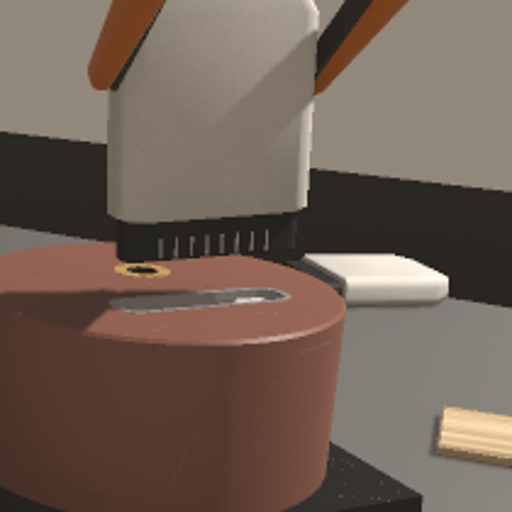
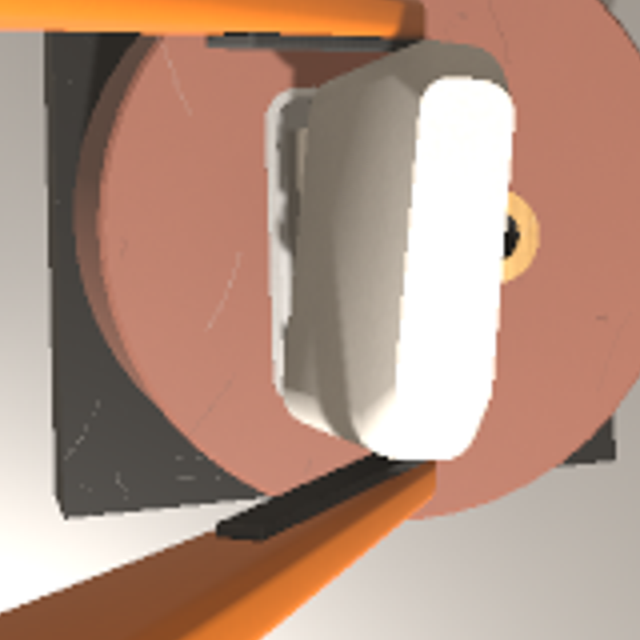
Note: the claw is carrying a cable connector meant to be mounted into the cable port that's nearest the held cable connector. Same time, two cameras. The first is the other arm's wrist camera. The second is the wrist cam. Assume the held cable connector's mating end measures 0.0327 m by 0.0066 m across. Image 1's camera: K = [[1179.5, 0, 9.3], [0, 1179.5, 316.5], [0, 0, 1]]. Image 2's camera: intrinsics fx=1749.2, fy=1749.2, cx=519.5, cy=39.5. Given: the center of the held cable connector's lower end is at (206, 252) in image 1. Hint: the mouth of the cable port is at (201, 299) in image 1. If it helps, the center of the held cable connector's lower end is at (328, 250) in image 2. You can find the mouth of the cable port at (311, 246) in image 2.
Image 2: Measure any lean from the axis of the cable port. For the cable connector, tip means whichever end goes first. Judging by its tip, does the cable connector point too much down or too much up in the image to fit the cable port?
down
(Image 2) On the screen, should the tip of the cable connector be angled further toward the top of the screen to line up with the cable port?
Yes
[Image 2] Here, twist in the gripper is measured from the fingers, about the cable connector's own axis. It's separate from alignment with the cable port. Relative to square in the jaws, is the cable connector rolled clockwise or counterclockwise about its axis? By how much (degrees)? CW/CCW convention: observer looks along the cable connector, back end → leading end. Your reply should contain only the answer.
Clockwise, 8°
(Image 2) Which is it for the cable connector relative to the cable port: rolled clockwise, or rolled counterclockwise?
Clockwise
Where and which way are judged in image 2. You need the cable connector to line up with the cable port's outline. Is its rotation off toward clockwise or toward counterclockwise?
It's off toward clockwise.
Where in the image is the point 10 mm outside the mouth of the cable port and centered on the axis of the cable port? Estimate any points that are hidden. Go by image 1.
(206, 244)
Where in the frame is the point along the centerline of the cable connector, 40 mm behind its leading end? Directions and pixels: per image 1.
(214, 16)
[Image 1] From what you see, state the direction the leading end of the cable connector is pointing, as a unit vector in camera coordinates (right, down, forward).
[0.01, 0.95, 0.30]
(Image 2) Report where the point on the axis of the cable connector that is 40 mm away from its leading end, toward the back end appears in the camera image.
(434, 247)
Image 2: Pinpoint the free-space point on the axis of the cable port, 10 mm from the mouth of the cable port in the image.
(331, 251)
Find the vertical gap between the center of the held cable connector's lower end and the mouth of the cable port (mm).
9 mm
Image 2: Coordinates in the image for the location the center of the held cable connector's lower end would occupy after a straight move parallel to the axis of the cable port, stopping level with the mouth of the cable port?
(311, 246)
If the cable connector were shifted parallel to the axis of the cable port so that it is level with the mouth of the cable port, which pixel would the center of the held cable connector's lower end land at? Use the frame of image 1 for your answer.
(201, 299)
